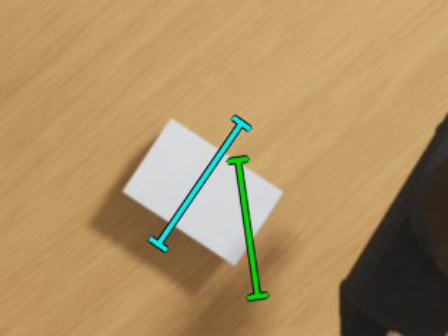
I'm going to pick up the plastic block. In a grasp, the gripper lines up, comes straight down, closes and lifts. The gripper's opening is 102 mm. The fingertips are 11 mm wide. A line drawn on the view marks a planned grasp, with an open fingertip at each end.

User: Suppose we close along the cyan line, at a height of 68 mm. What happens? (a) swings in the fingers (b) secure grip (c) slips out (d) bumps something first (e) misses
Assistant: e
